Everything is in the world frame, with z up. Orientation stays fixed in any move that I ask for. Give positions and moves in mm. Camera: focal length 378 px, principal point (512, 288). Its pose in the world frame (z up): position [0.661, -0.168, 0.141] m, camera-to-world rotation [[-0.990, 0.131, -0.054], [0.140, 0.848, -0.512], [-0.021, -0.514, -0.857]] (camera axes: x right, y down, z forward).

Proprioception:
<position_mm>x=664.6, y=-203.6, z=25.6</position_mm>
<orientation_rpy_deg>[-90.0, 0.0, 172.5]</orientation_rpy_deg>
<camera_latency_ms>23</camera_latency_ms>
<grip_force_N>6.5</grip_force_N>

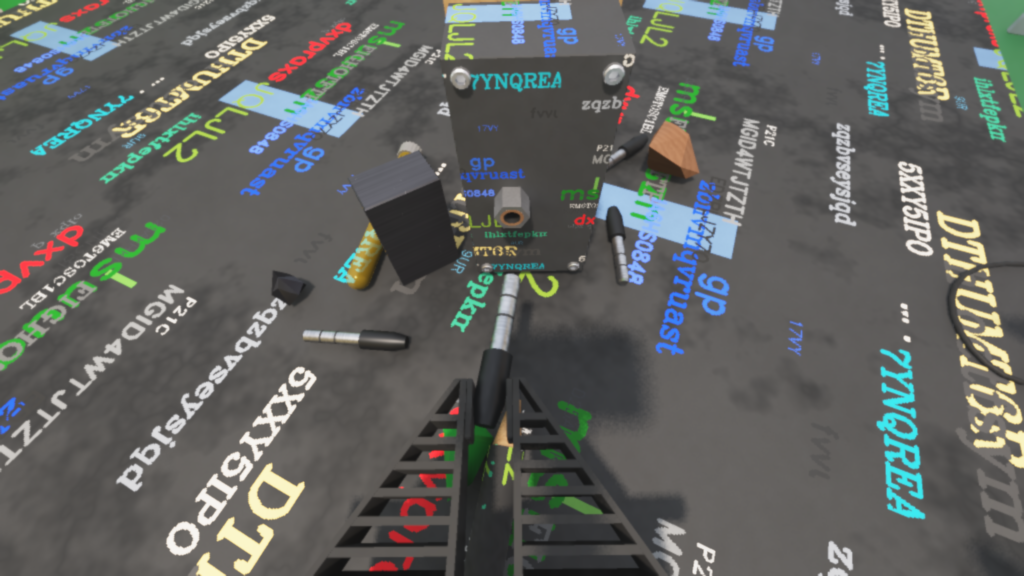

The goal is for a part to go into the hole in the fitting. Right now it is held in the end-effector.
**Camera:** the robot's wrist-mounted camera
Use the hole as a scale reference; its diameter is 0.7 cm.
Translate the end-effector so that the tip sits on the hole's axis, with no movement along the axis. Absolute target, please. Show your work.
Now at x=664.6, y=-203.6, z=25.6
Move by x=0.0, y=0.0, z=-0.8
x: 664.6 + 0.0 = 664.6
y: -203.6 + 0.0 = -203.6
z: 25.6 - 0.8 = 24.8
=> x=664.6, y=-203.6, z=24.8
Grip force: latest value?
6.5 N
